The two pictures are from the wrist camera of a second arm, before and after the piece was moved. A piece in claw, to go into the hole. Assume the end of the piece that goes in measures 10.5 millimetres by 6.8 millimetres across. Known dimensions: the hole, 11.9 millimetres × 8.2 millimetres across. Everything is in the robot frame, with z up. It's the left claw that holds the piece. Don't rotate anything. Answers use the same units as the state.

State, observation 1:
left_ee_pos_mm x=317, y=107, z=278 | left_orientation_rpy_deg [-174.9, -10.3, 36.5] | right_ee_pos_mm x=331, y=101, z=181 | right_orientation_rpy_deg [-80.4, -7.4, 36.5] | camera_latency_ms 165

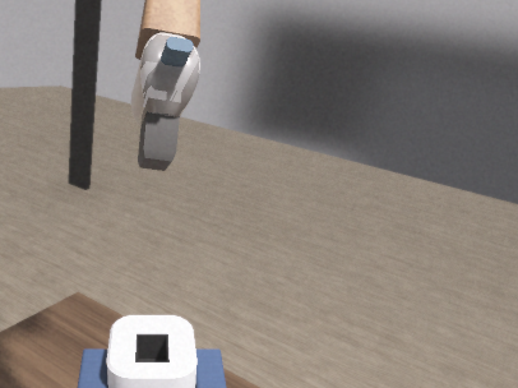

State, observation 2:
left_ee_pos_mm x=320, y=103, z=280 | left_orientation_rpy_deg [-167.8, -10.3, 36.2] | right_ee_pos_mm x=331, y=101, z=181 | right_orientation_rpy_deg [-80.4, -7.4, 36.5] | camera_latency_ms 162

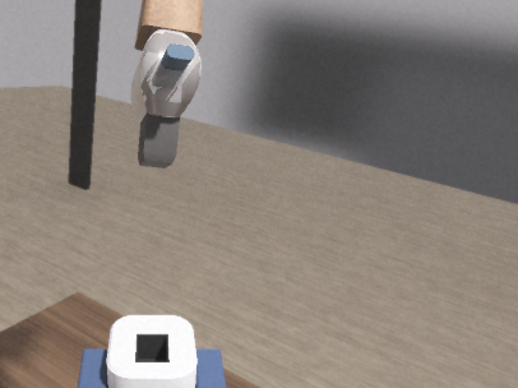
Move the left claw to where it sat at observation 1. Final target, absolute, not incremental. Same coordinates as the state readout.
x=317, y=107, z=278
